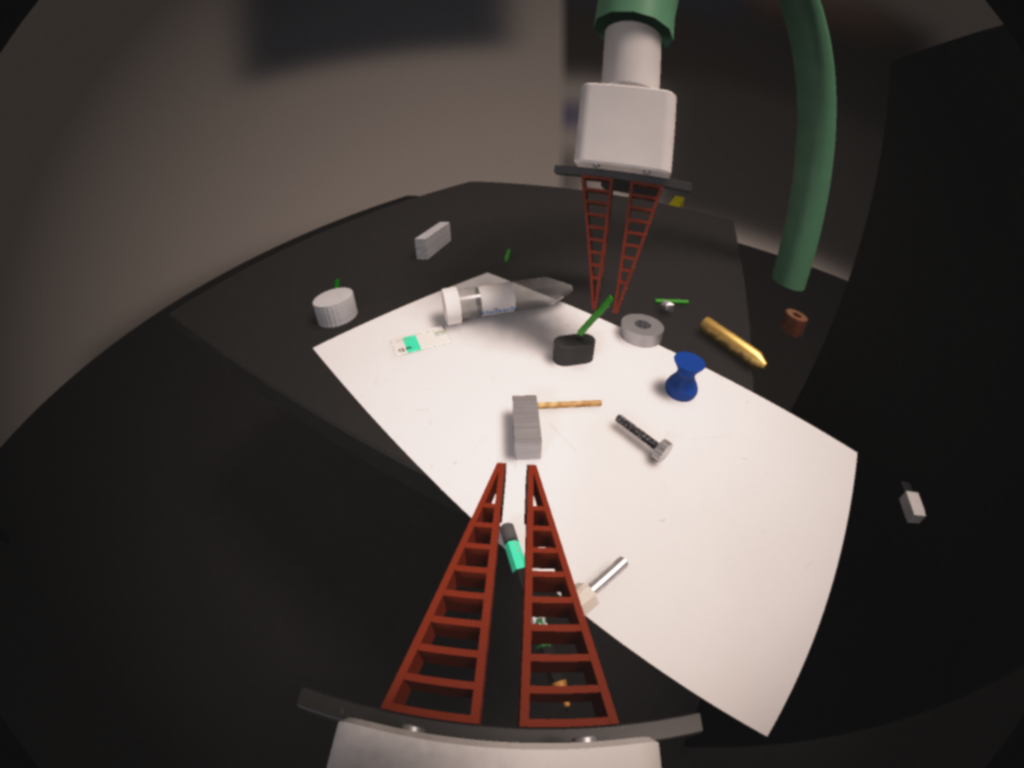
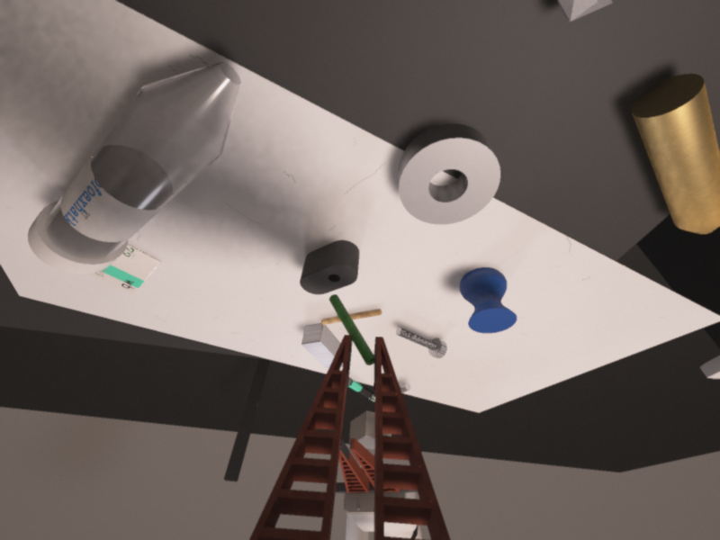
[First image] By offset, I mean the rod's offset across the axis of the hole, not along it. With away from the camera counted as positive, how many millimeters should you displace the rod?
6 mm
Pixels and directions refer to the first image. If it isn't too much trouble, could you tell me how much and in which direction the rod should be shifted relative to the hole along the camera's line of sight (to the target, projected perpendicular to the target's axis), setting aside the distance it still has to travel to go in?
6 mm away from the camera
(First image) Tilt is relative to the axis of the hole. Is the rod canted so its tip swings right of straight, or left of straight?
Left
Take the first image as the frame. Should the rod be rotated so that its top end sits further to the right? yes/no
no
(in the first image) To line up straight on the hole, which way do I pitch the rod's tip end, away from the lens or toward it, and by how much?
Toward the lens, 4°
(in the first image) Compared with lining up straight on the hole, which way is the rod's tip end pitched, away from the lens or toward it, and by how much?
Away from the lens, 4°
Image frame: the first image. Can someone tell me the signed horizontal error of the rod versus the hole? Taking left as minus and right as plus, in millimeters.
-1 mm
